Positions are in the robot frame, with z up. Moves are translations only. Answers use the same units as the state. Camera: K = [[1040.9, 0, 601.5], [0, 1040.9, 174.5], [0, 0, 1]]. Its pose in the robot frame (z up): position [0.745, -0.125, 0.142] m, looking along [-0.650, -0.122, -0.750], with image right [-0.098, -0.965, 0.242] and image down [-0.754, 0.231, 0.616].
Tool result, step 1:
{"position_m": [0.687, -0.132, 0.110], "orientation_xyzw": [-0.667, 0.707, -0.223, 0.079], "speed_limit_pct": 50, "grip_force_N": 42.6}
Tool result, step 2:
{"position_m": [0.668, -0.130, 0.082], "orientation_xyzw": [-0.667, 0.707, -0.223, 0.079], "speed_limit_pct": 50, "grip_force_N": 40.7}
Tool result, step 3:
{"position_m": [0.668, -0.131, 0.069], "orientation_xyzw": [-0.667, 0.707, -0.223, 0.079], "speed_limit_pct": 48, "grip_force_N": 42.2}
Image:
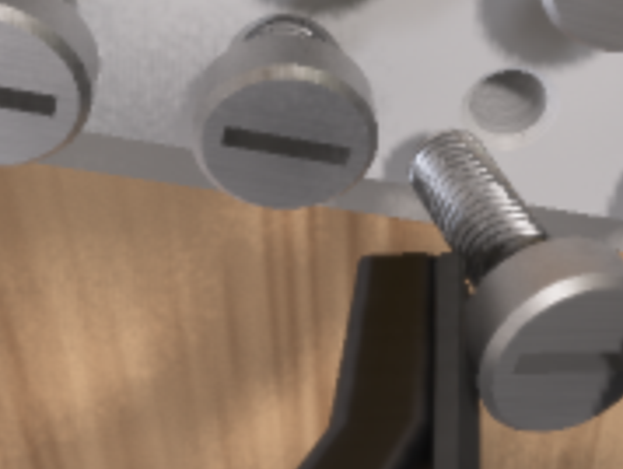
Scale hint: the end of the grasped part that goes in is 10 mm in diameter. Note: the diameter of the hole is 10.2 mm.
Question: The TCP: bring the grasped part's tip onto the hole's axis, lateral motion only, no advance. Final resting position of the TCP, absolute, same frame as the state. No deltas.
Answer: [0.668, -0.140, 0.069]

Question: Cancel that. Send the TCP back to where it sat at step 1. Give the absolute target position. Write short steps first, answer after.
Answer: Now at [0.668, -0.131, 0.069]
Move by [0.019, -0.001, 0.041]
x: 0.668 + 0.019 = 0.687
y: -0.131 - 0.001 = -0.132
z: 0.069 + 0.041 = 0.110
So: [0.687, -0.132, 0.110]
